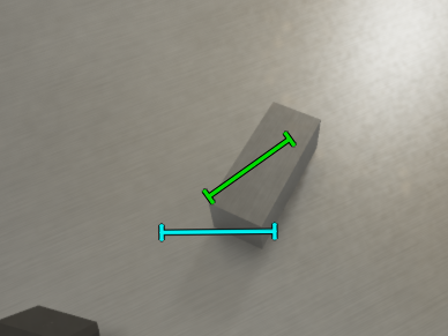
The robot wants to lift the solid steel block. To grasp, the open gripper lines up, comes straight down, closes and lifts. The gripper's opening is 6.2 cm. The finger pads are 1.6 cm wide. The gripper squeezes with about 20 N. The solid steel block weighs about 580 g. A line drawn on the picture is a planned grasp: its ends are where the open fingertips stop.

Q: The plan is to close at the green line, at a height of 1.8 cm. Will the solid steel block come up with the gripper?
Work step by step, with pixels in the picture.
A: Open fingertips: (208, 196) and (289, 139)
Way in: a finger hits the solid steel block at (214, 198).
Answer: No.
